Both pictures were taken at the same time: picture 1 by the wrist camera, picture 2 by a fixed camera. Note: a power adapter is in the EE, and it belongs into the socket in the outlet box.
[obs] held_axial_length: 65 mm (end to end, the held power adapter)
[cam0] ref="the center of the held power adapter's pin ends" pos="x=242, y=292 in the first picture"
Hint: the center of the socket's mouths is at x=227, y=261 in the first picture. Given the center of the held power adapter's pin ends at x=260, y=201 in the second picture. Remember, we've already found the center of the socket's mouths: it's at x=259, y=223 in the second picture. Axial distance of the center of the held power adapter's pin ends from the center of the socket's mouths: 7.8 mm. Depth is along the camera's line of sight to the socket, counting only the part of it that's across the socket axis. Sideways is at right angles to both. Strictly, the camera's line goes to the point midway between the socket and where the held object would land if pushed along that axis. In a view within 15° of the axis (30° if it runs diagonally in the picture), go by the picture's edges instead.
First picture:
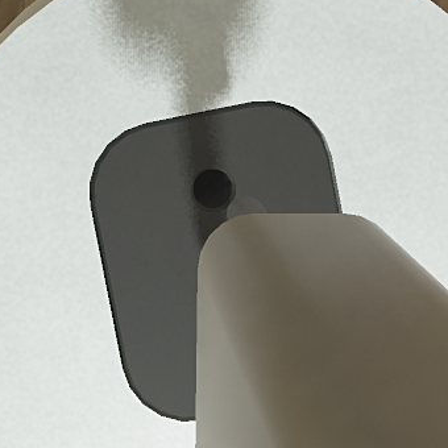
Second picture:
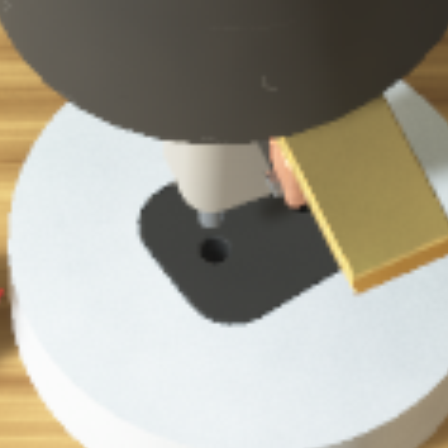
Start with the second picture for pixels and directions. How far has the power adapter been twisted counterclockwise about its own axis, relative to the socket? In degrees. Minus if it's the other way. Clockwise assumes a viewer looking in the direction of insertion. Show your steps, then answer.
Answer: Across its tip, its midline runs from x=199, y=223 to x=320, y=180
Matched to the socket, that would run from x=206, y=233 to x=314, y=170
So it's rolled about 12° clockwise
So: -12
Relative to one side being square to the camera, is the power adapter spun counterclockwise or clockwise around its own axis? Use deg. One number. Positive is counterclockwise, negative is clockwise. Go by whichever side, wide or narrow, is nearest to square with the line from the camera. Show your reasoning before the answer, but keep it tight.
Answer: Across its tip, its midline runs from x=199, y=223 to x=320, y=180
Square to the camera, that would run from x=194, y=196 to x=326, y=206
So it's rolled about 27° counterclockwise
So: 27
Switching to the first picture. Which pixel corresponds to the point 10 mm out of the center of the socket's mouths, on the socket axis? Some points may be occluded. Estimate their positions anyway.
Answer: x=247, y=302
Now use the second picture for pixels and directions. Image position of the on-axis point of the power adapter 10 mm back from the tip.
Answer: x=262, y=172
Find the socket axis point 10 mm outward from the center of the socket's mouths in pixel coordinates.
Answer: x=261, y=195
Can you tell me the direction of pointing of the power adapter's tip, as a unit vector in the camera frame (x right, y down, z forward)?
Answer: [0.02, 0.55, 0.84]
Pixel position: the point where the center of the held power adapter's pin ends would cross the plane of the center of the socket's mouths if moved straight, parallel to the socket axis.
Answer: x=258, y=224
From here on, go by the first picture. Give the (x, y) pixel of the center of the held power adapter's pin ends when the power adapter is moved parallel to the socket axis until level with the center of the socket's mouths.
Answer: x=227, y=262
